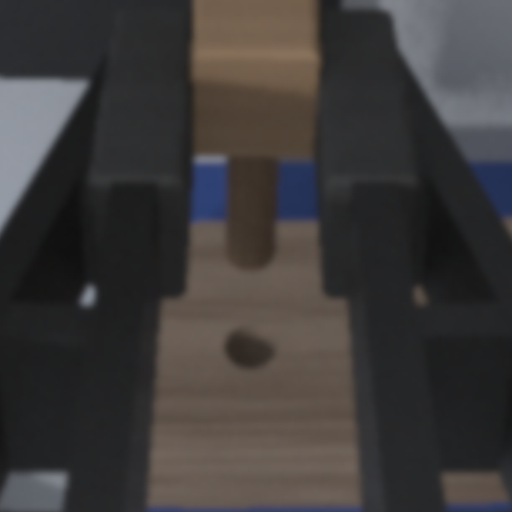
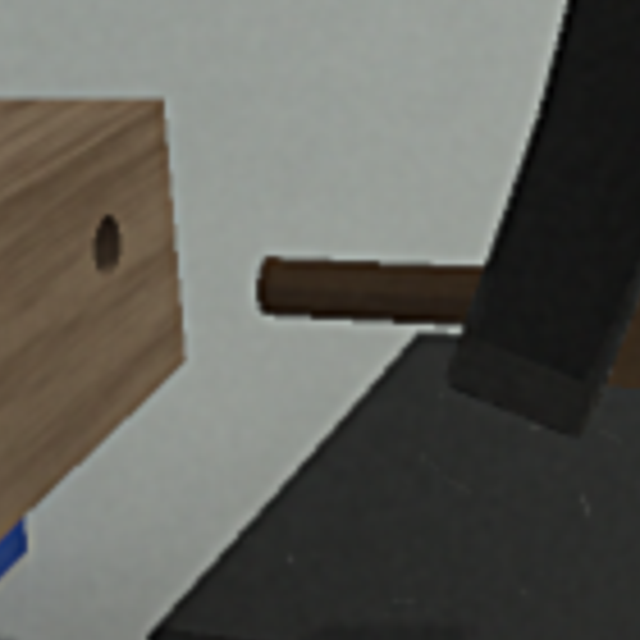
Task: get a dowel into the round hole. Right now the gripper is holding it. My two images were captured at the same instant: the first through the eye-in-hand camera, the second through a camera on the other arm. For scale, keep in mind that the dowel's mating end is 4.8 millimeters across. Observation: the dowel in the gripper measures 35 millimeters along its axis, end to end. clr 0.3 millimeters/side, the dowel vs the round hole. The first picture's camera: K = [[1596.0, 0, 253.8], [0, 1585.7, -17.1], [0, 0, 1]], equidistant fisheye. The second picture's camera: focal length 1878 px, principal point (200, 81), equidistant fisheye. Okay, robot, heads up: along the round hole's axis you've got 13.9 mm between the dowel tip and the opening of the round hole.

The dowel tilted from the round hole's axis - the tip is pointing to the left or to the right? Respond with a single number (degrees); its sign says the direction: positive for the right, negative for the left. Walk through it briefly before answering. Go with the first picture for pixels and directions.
Tip at (250, 250)
30 mm back along its center line: (255, 47)
If it were straight, that would be at (249, 47)
The difference has a component of 5.6 px to the right
At about 12.29 px/mm, that's 5.6 / 12.29 = 0.5 mm
Its back end leans asin(0.5 / 30) = 1° that way, so its tip points to the left
So: -1
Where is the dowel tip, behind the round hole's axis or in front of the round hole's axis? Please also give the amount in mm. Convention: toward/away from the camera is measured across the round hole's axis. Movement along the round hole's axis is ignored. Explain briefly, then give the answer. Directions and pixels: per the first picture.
The first picture: tip at (250, 250), round hole at (250, 346)
The second picture: tip at (267, 286), round hole at (107, 246)
Let g be the gap along the axis, d the offset away from the first picture's camera, and s the offset to the right in the first picture
s ≈ 0.0 mm
In the first picture it looks 9.3 mm out along the axis: 0.5 g + 0.86 d = 9.3
In the second picture it looks 13.0 mm out along the axis: 0.91 g + 0.13 d - 0.39 s = 13.0
Solving: g = 13.9 mm, d = 2.7 mm
So: Behind, 2.7 mm
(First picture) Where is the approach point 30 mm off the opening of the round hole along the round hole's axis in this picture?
(249, 174)
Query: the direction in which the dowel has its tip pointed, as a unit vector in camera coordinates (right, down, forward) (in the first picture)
[-0.01, 0.69, 0.73]
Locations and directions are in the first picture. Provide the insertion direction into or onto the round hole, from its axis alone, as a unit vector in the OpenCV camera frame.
[0.00, 0.69, 0.73]
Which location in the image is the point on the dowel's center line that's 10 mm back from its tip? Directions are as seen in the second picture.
(385, 292)
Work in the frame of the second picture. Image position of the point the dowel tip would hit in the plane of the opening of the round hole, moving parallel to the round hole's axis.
(110, 278)
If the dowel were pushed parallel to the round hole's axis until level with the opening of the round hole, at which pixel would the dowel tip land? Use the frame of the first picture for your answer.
(250, 324)
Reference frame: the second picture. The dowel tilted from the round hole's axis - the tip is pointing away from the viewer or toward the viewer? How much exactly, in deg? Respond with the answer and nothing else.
Away, 1 deg
